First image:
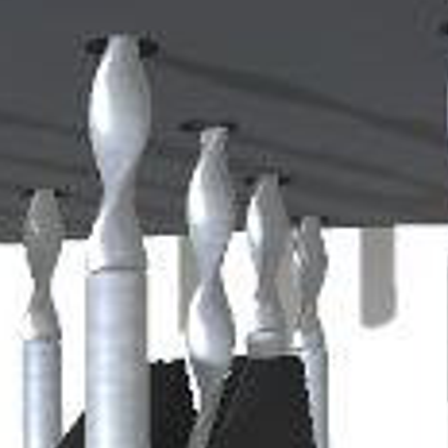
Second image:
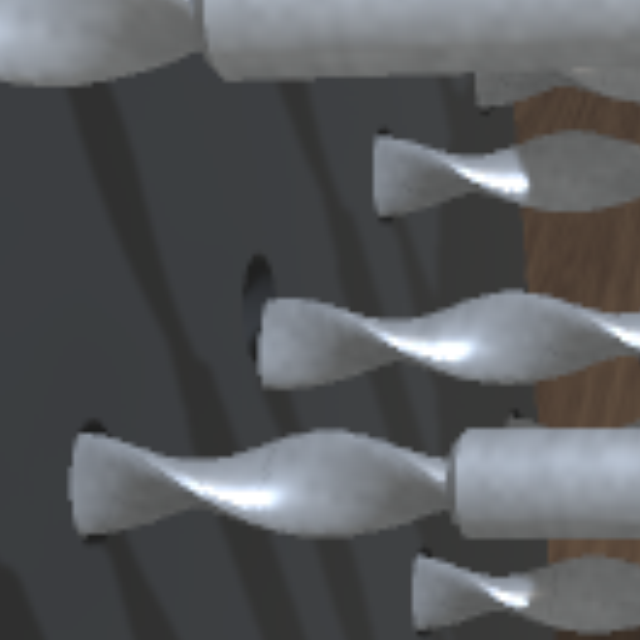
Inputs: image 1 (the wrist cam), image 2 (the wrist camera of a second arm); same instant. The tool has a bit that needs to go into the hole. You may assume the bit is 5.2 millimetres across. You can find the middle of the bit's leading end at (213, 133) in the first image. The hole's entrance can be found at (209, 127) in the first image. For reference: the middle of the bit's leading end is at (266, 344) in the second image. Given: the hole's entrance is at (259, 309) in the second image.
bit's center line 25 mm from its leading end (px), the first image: (210, 373)
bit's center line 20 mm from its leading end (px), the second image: (608, 335)
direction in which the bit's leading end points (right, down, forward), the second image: [-0.96, 0.00, 0.26]
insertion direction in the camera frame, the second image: [-0.97, -0.01, 0.26]
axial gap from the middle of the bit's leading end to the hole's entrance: 0.2 mm
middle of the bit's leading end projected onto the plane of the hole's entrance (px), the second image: (263, 344)
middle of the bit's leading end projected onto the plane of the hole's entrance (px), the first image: (213, 131)
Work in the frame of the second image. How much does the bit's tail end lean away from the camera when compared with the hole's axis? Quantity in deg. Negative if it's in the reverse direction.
-0.3
